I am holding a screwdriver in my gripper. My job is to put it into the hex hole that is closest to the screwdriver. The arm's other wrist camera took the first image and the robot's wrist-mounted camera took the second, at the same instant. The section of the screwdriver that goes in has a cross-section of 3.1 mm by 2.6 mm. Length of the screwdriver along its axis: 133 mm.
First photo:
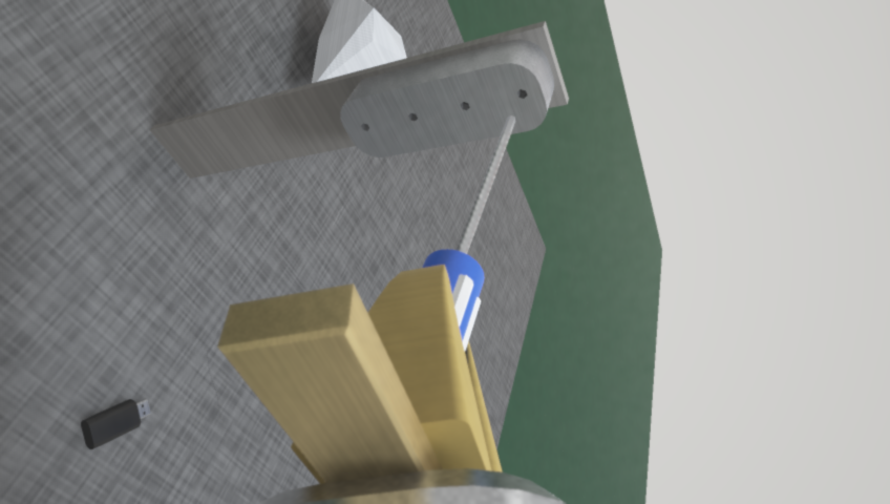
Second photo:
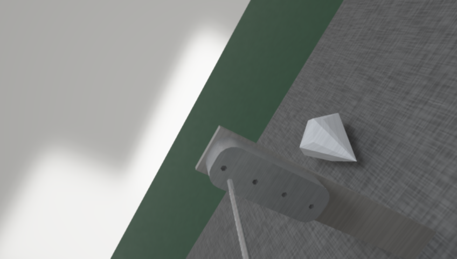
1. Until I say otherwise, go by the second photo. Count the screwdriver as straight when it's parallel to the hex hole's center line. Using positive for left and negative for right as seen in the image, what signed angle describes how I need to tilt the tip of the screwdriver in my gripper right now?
5°

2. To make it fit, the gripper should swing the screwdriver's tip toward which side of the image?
Left
